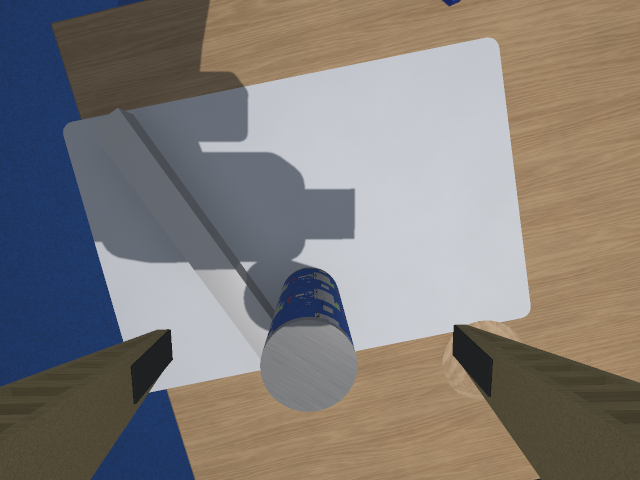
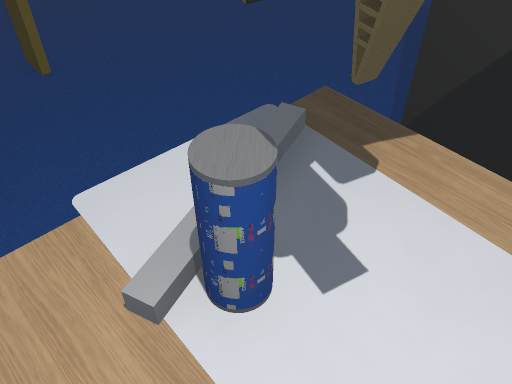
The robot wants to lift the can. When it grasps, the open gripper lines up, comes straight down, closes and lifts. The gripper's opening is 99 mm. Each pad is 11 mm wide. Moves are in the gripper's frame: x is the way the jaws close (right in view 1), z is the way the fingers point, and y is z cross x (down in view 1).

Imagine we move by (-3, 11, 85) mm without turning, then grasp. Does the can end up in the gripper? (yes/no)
no

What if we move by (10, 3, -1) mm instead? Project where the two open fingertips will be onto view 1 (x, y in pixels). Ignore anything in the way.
(199, 353) and (479, 349)

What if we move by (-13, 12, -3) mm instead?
(133, 380) and (418, 375)

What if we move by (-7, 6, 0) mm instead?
(151, 359) and (431, 354)

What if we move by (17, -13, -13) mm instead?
(207, 319) and (522, 314)
